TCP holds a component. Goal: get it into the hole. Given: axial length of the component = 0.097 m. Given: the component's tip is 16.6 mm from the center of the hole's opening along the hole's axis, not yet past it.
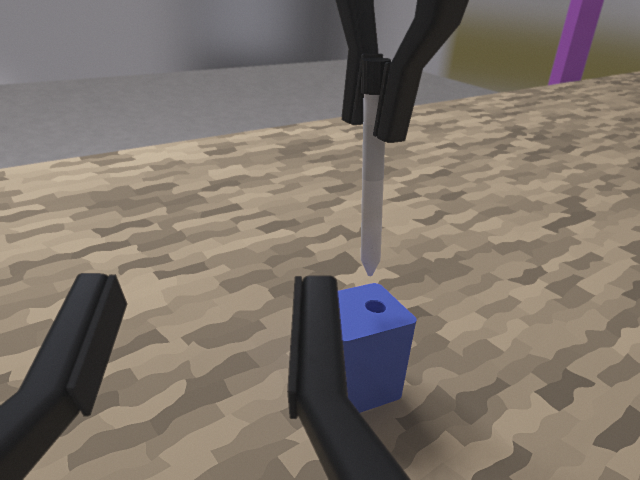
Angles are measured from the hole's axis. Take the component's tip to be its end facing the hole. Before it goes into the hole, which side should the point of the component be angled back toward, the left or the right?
It should be angled back toward the left.
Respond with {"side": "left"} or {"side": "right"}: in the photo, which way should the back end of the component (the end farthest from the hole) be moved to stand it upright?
{"side": "right"}
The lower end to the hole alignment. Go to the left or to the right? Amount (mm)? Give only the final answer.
right, 4.9 mm
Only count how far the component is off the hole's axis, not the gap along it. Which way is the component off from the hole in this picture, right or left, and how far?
Left, 4.9 mm
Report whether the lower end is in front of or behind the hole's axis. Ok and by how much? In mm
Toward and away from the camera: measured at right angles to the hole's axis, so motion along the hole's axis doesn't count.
behind, 0.3 mm
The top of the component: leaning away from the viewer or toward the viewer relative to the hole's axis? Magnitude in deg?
away, 1°
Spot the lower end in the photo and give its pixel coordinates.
[370, 275]
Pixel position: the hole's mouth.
[375, 306]
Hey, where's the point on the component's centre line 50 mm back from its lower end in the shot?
[373, 173]
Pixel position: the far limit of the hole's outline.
[376, 300]
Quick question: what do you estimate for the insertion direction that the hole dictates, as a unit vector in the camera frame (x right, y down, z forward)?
[-0.08, 0.88, 0.47]
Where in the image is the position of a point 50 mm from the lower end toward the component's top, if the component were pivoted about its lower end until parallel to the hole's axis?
[384, 175]
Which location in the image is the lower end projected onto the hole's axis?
[380, 276]
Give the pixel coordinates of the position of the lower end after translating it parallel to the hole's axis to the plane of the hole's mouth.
[366, 304]
